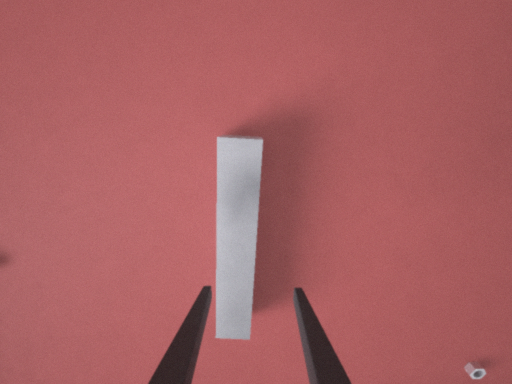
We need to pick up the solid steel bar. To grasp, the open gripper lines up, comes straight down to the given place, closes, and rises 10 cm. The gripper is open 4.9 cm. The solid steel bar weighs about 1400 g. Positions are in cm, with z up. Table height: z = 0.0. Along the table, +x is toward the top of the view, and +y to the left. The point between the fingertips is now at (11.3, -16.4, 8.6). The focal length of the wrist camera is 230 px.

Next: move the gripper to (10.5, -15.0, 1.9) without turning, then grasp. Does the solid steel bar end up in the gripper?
Yes

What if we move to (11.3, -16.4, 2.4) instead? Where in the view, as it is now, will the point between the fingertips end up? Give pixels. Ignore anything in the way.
(253, 240)

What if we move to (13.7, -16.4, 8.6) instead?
(252, 257)

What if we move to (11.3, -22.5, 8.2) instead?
(351, 288)

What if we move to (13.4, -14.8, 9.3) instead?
(222, 269)
